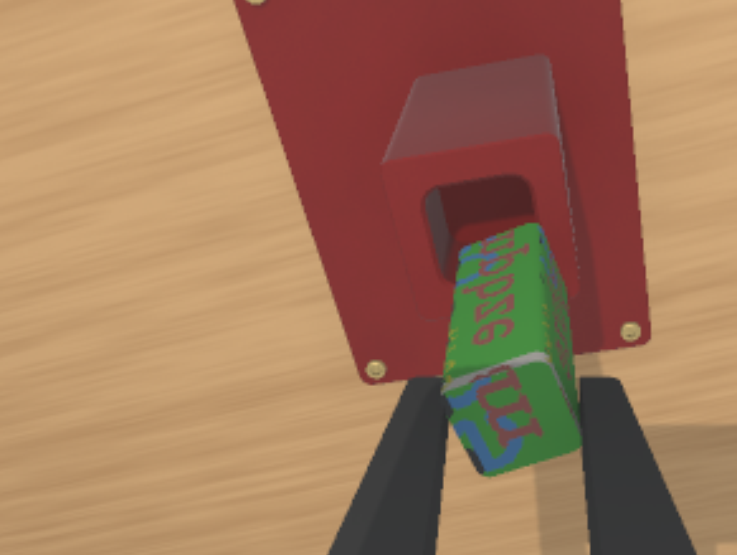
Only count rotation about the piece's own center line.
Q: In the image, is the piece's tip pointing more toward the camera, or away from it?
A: Away

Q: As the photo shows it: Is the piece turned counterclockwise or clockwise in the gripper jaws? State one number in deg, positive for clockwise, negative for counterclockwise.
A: -21.5

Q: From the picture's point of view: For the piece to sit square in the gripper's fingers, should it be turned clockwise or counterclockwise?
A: Clockwise
